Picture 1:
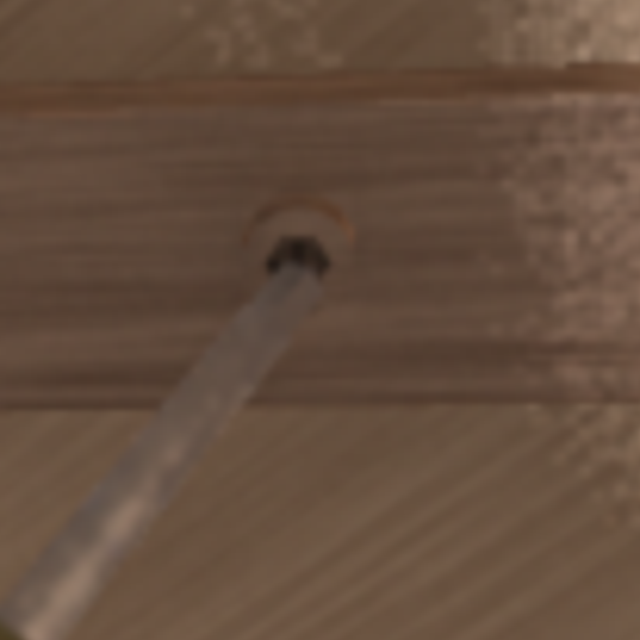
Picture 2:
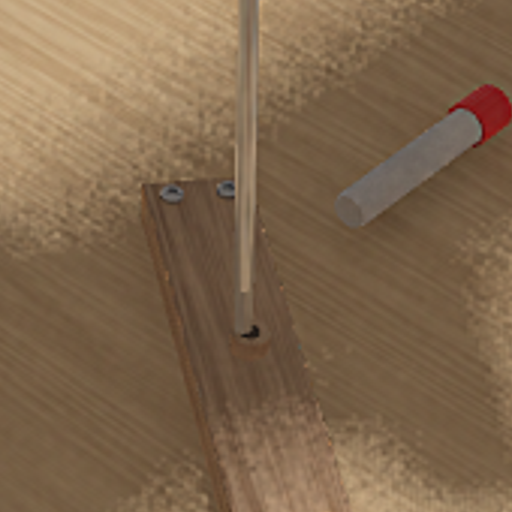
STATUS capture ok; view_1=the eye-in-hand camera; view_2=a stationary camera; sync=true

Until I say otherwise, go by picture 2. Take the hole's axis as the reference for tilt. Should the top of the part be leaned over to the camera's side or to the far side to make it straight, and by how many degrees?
To the camera's side, 12 degrees.
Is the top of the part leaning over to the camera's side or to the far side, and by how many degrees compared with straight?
To the far side, 12 degrees.
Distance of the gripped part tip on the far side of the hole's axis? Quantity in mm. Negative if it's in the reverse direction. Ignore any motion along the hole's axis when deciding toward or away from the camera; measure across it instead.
0
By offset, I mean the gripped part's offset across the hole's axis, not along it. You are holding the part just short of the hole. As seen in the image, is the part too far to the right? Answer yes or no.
No
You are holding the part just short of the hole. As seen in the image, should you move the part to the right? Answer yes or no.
Yes
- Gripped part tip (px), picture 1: [295, 287]
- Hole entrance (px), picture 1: [297, 262]
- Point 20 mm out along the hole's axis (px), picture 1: [296, 348]
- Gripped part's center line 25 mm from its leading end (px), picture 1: [208, 398]
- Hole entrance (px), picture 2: [250, 331]
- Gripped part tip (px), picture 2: [242, 330]
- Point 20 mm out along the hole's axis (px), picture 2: [257, 256]
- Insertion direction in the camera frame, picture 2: [-0.07, 0.72, 0.69]
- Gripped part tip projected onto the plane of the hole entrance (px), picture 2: [242, 332]
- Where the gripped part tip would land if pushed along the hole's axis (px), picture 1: [295, 285]
